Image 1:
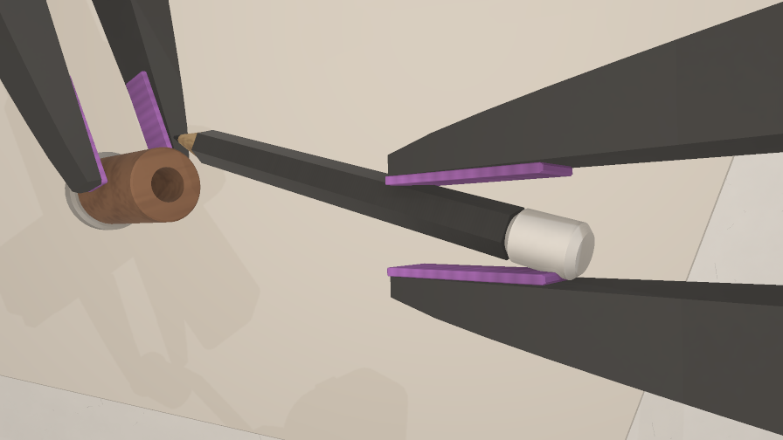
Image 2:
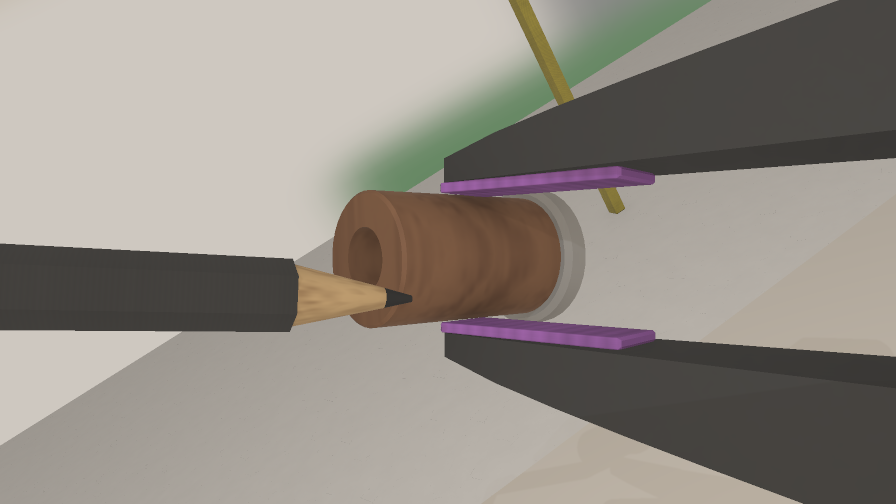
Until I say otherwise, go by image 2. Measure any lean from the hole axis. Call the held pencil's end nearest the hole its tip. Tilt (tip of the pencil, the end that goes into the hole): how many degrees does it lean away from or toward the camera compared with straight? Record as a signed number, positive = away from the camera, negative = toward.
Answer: -14°
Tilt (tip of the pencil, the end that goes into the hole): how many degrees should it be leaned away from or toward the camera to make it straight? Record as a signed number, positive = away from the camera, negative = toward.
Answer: 14°
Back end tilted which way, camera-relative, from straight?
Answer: Away from the camera.
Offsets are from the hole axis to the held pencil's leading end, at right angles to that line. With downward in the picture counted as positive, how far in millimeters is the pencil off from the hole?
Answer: +5.0 mm
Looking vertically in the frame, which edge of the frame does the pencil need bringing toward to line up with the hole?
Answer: The top edge
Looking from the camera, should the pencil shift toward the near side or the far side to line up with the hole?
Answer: Far side
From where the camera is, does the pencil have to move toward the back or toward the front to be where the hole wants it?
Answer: back
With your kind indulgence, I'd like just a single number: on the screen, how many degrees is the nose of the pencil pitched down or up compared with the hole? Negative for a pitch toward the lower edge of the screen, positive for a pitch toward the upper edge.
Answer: -5°
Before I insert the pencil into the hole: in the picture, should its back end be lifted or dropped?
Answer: Dropped
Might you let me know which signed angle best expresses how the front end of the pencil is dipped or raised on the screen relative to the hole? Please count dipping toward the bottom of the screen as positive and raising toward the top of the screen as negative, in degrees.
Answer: +5°
